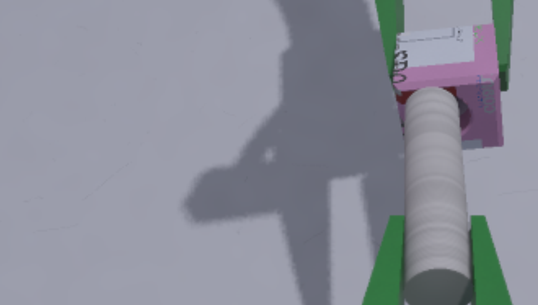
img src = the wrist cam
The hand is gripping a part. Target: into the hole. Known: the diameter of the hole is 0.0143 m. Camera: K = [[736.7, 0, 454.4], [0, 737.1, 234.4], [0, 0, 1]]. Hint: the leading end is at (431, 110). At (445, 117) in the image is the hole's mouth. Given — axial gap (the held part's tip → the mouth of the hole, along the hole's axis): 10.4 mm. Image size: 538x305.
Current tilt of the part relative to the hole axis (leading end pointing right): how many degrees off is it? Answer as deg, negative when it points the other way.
-2
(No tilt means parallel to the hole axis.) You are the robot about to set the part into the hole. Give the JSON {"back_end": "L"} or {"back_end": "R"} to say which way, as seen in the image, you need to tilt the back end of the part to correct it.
{"back_end": "L"}
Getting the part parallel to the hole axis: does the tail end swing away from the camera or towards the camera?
Away
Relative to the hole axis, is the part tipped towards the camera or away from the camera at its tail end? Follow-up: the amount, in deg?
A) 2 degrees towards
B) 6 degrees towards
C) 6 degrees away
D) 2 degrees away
A
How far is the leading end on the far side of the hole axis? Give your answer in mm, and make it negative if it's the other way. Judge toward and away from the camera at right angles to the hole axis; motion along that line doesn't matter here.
-10
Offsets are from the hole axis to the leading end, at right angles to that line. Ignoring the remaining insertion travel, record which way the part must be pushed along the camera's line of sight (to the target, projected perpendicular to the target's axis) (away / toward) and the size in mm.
Away, 10 mm
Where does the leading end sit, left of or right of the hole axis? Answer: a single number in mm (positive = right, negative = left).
-4
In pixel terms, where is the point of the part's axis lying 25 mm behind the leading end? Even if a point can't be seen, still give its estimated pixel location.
(434, 170)
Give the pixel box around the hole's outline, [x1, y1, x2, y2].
[420, 96, 470, 138]
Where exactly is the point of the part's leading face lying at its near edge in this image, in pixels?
(431, 87)
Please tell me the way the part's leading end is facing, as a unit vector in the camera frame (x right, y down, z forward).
[-0.05, -0.69, 0.72]
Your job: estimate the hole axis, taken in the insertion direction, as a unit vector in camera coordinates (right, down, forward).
[-0.01, -0.71, 0.70]
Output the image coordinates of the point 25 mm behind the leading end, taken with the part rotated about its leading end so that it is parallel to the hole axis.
(430, 173)
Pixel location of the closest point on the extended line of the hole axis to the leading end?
(445, 141)
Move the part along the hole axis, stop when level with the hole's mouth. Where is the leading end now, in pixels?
(432, 87)
